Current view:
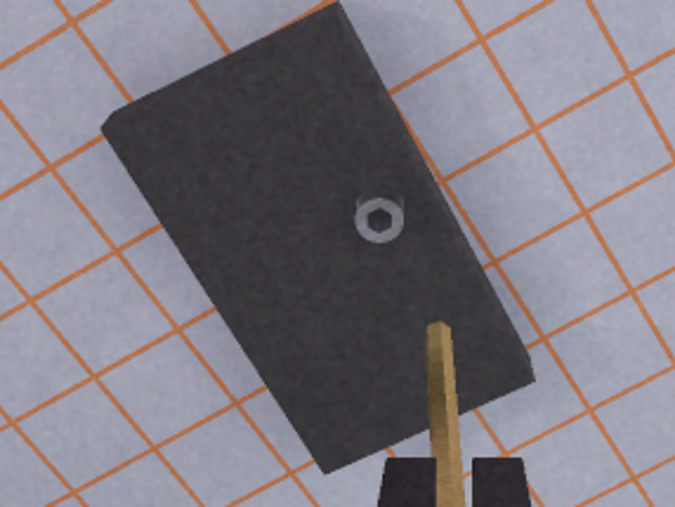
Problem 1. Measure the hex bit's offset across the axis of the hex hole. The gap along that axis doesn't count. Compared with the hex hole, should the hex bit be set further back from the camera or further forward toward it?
Further forward
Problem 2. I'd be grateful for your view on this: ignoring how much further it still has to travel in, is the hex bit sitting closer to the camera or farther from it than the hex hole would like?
farther
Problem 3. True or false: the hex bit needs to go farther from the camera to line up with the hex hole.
False
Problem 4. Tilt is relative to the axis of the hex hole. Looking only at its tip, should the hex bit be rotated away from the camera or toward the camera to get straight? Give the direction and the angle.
Away from the camera, 7°
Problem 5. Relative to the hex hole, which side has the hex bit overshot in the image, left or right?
Right
